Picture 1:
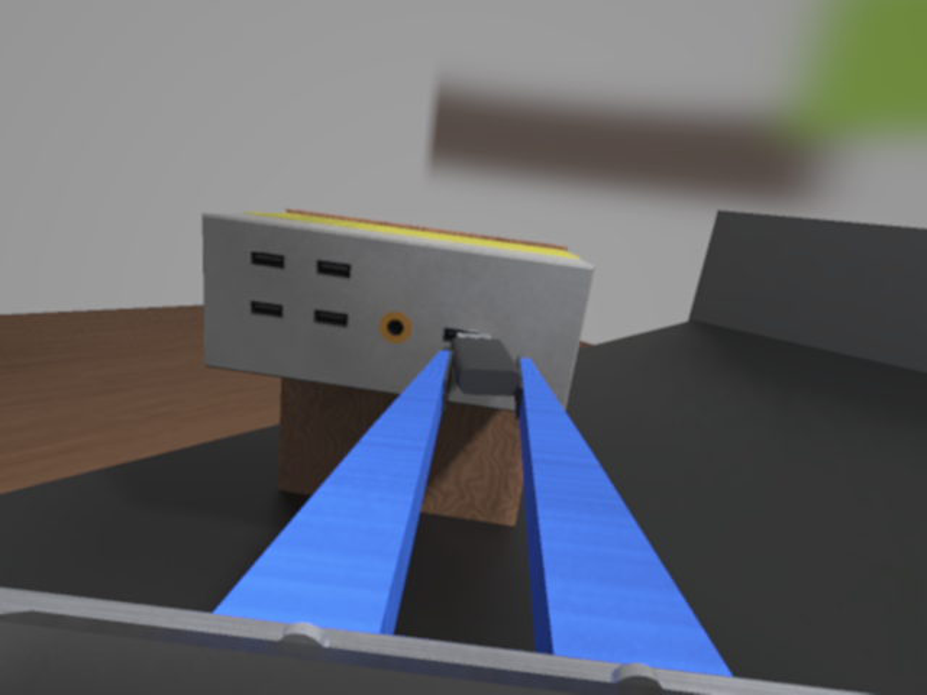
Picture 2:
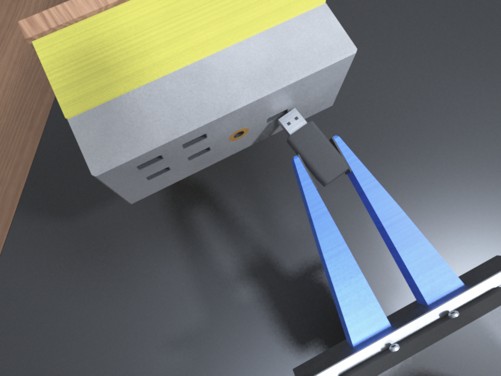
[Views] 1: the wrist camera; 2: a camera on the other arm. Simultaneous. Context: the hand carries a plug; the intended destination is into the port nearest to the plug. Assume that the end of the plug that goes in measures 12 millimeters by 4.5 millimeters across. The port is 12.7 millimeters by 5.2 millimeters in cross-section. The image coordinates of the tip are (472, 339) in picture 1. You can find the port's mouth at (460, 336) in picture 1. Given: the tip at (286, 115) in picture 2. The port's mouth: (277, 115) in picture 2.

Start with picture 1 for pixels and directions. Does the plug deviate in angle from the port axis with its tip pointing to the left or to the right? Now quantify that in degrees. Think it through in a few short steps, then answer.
Tip at (472, 339)
30 mm back along its center line: (483, 365)
If it were straight, that would be at (469, 363)
The difference has a component of 13.4 px to the right
At about 3.25 px/mm, that's 13.4 / 3.25 = 4.1 mm
Its back end leans asin(4.1 / 30) = 8° that way, so its tip points to the left
=> left, 8°
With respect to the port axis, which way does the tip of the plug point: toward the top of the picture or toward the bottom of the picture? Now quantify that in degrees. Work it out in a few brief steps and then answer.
Tip at (472, 339)
30 mm back along its center line: (483, 365)
If it were straight, that would be at (469, 363)
The difference has a component of 1.9 px toward the bottom of the picture
At about 3.1 px/mm, that's 1.9 / 3.1 = 0.6 mm
Its back end leans asin(0.6 / 30) = 1° that way, so its tip points toward the top of the picture
=> up, 1°
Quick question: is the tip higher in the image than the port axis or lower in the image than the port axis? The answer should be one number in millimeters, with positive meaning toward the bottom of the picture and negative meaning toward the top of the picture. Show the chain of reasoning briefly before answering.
Tip at (472, 339), port at (460, 336)
Gap along the axis ≈ 1.9 mm
Pushed straight in, it lands at (473, 338)
Its miss has a component of 1.5 px toward the bottom of the picture
Scale that way ≈ 2.61 px/mm
Offset = 1.5 / 2.61 = 0.6 mm
=> 0.6
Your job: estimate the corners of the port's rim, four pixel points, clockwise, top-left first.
(444, 327), (478, 332), (476, 345), (442, 341)
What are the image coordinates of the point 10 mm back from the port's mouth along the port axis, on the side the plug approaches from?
(458, 343)
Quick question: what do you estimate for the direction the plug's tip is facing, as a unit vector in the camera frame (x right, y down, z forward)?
[-0.07, -0.29, 0.95]
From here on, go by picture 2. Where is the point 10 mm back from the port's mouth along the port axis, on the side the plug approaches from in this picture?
(285, 130)
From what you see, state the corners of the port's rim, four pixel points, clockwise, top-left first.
(267, 118), (287, 109), (286, 113), (267, 122)
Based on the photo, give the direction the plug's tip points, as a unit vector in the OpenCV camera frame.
[-0.58, -0.78, 0.21]
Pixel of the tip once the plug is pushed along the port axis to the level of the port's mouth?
(284, 112)
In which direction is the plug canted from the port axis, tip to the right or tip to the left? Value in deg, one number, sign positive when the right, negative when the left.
-8
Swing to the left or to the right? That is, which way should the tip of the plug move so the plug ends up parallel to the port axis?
right
